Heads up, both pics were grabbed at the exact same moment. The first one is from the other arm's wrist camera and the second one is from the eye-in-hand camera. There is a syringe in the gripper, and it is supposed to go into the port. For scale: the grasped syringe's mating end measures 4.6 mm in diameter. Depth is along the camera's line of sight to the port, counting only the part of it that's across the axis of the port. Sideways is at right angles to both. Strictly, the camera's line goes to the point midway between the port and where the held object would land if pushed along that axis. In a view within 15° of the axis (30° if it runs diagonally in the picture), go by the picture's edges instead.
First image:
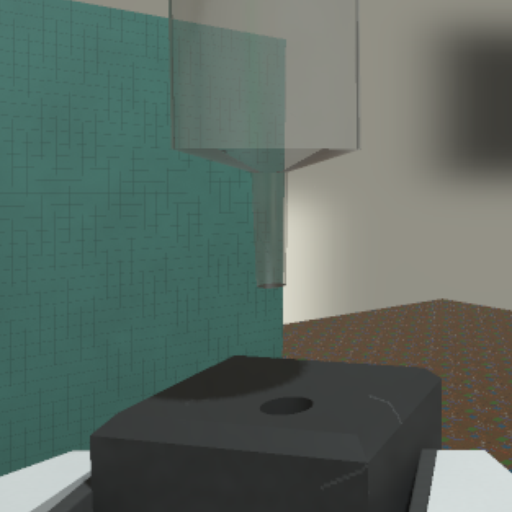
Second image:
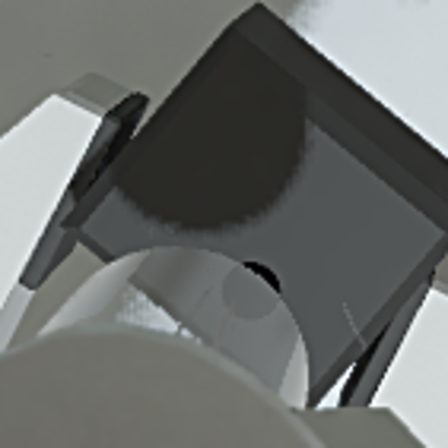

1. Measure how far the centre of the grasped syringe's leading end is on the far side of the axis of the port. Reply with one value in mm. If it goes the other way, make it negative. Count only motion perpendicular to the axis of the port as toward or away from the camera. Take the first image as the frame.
+3.3

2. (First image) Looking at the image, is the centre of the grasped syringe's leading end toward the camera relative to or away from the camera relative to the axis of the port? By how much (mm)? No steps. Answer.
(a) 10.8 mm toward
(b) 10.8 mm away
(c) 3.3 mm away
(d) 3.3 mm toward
c

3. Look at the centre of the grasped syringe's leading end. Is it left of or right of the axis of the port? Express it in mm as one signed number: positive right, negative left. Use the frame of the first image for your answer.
-1.7

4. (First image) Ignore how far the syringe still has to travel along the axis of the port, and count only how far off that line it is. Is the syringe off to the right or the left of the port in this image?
The left

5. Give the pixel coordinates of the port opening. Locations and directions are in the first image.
(286, 405)

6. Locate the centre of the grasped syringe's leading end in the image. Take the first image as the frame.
(271, 285)

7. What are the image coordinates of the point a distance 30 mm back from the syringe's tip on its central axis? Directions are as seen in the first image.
(268, 57)

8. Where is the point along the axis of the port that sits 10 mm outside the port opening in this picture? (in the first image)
(285, 329)

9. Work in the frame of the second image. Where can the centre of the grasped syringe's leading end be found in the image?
(215, 306)

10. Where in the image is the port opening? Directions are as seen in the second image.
(251, 290)

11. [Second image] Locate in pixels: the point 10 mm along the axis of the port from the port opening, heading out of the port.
(235, 322)

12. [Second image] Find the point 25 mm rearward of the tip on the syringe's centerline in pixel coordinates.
(157, 409)

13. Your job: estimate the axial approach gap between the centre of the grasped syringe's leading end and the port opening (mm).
15.2 mm

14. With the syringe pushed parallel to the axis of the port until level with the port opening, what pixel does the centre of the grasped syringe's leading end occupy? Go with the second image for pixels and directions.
(241, 259)

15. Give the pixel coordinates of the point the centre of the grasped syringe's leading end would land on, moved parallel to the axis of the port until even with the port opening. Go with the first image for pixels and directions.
(273, 398)

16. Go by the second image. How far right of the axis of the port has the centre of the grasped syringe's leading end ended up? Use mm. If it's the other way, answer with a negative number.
-2.6

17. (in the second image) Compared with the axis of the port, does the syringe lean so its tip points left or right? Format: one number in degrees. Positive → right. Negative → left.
0

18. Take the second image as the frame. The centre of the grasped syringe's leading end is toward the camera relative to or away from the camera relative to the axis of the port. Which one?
Toward

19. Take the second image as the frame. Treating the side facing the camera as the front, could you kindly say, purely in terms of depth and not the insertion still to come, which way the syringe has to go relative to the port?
Toward the back
